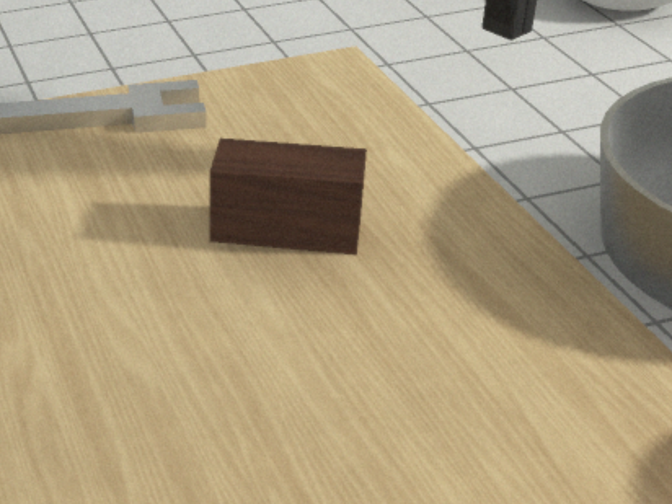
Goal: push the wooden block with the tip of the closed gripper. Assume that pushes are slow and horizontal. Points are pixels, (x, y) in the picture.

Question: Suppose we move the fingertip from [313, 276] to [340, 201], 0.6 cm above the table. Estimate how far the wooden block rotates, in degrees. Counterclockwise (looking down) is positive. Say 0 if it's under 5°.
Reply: 57
